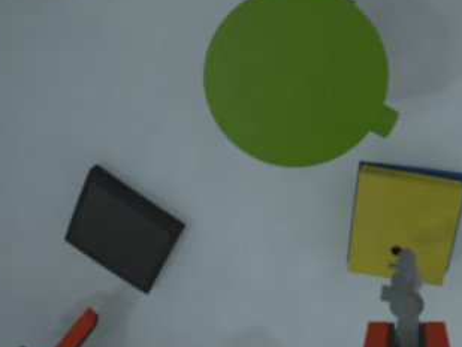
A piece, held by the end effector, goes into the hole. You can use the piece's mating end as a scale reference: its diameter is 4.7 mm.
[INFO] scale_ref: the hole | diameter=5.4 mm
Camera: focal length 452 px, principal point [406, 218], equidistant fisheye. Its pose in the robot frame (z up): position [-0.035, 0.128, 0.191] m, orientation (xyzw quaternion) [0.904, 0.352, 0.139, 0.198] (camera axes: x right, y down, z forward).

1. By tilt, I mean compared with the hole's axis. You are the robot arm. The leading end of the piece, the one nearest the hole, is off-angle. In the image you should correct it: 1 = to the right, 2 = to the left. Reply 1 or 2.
1

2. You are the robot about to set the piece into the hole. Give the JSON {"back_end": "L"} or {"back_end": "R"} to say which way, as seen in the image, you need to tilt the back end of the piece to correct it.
{"back_end": "L"}

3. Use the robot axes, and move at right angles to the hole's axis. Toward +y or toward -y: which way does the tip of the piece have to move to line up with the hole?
-y

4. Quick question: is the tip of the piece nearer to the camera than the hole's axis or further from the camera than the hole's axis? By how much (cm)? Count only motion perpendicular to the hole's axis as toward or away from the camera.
0.6 cm nearer

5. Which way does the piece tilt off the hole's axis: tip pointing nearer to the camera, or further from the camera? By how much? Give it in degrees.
4° further

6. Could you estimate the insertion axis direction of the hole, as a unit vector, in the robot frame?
[0.12, 0.08, -0.99]

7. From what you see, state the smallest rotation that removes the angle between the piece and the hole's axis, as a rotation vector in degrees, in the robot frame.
[4, 1, 1]

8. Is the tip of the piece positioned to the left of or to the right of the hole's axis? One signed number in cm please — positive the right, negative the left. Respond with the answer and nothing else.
0.5

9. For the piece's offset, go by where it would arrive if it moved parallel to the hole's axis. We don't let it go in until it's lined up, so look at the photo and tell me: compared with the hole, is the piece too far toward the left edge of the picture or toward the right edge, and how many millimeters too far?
Toward the right edge, 5 mm

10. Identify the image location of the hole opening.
[396, 250]

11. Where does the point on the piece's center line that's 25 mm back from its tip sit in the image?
[406, 281]

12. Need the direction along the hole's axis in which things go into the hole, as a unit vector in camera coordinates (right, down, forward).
[0.04, -0.44, 0.90]

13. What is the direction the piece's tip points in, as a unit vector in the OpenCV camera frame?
[0.00, -0.38, 0.92]

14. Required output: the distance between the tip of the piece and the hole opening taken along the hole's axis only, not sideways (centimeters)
1.0

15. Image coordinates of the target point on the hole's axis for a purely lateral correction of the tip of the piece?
[395, 262]

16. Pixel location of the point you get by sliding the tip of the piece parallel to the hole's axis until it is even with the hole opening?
[407, 241]
